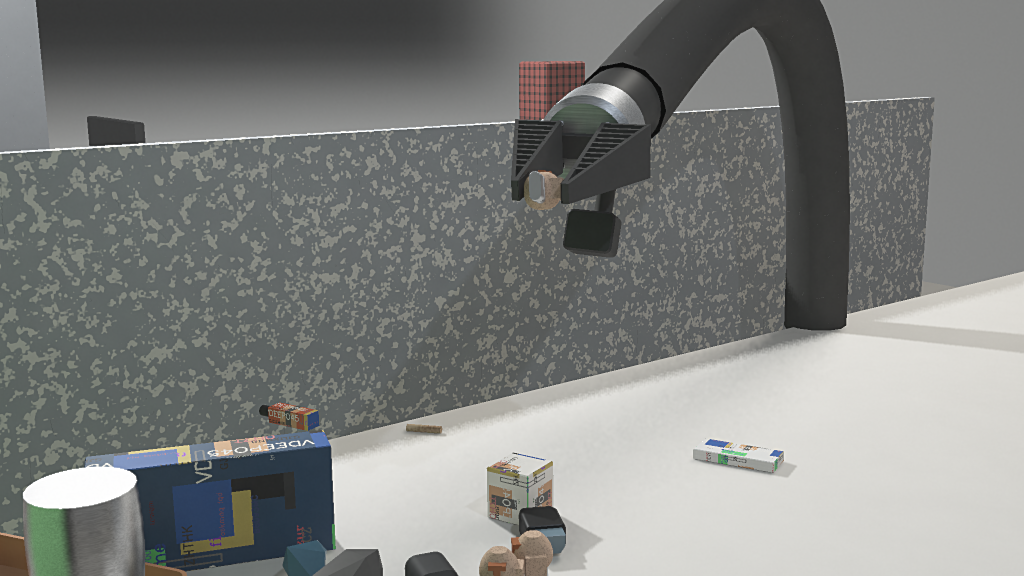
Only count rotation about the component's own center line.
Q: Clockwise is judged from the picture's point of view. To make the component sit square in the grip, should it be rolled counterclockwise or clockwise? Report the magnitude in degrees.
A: 7° clockwise

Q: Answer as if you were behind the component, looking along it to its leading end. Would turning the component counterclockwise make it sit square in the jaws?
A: Yes

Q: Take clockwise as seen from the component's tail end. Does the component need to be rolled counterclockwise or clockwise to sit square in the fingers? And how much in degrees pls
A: 7° counterclockwise
